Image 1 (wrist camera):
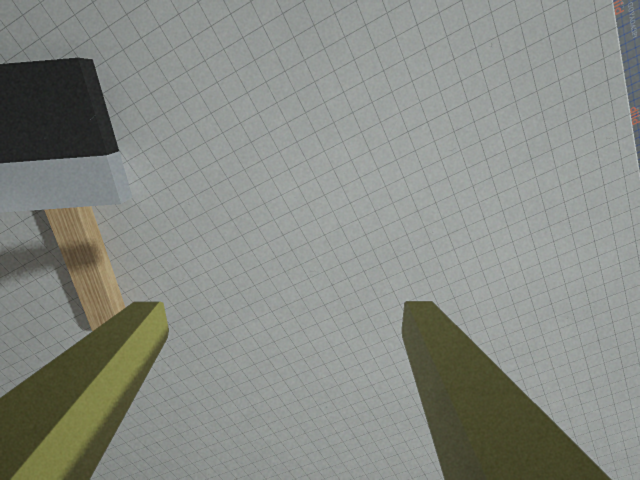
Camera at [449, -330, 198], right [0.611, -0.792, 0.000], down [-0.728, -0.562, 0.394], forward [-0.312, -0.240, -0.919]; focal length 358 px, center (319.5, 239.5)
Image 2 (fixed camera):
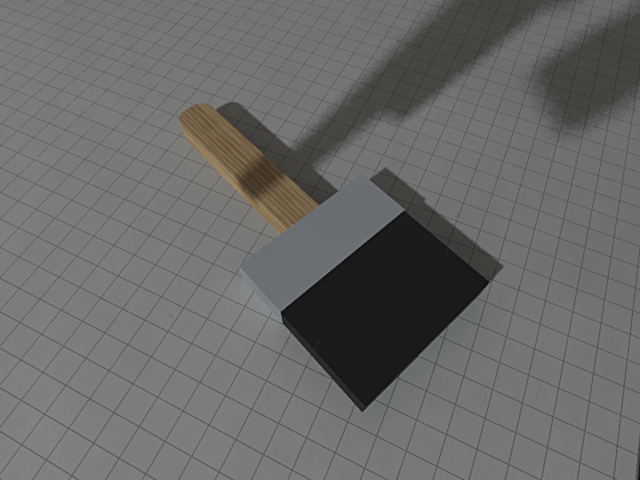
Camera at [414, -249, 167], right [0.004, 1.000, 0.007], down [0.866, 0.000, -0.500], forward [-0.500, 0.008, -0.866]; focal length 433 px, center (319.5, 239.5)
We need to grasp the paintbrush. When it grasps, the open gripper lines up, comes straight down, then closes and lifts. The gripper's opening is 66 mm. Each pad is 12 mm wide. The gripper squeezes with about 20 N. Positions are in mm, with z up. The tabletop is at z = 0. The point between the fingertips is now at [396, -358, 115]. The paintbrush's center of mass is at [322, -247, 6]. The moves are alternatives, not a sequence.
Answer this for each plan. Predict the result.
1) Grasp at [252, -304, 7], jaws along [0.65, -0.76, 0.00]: It's held firmly, and lifts cleanly.
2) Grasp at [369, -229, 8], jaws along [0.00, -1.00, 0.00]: It slips out as the fingers close.
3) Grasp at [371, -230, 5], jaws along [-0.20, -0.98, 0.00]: It slips out as the fingers close.
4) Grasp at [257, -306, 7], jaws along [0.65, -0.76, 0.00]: It's held firmly, and lifts cleanly.
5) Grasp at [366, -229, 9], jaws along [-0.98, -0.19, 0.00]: A finger hits the paintbrush on the way in.
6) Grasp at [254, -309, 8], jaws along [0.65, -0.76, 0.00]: It's held firmly, and lifts cleanly.
